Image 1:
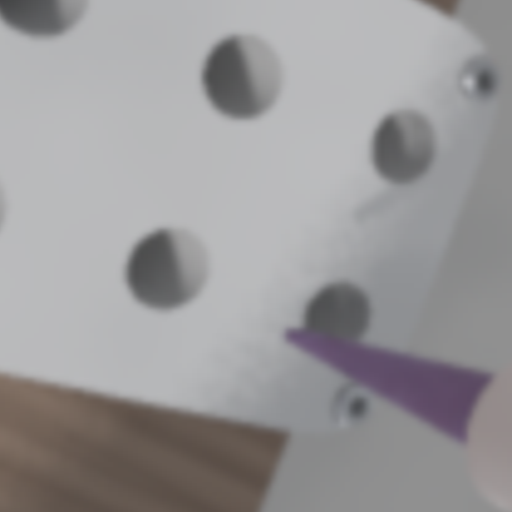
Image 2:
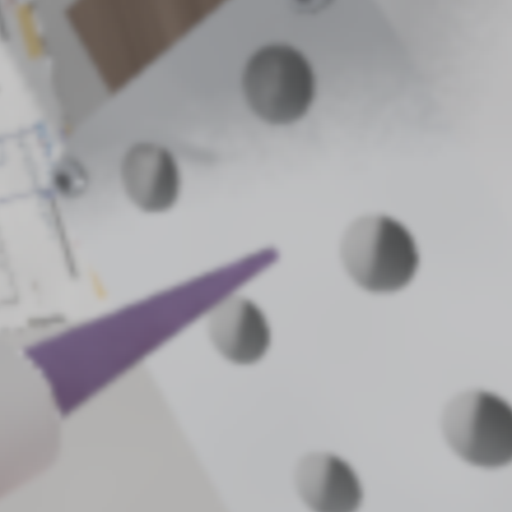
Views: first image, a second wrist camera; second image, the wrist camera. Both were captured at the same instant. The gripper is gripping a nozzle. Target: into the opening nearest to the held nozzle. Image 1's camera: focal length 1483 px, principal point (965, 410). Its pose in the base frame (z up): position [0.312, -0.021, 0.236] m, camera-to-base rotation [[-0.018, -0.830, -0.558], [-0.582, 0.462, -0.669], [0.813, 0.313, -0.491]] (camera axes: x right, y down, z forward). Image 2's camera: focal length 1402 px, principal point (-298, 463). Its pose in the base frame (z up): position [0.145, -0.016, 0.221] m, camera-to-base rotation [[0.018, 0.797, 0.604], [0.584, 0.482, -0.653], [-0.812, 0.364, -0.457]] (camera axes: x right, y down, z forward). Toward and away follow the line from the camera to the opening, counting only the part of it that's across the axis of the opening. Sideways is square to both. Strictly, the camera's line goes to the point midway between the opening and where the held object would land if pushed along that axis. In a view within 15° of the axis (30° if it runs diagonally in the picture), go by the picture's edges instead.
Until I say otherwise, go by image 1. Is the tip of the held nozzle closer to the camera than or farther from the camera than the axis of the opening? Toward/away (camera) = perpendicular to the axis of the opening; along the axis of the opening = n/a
Farther
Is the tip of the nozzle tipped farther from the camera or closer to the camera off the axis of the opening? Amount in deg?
3° farther
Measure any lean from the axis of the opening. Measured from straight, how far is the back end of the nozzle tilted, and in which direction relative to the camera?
3°, toward the camera
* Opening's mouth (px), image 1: (168, 269)
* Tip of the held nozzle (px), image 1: (291, 334)
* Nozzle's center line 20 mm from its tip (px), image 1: (394, 376)
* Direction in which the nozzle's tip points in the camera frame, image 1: [-0.81, -0.25, 0.53]
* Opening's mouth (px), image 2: (378, 254)
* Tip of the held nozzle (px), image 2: (272, 254)
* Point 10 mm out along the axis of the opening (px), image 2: (328, 279)
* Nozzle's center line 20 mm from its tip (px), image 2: (155, 320)
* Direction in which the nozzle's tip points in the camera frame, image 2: [0.81, -0.43, 0.41]
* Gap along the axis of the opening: 18 mm
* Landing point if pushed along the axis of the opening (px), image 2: (365, 211)
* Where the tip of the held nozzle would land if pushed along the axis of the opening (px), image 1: (204, 292)
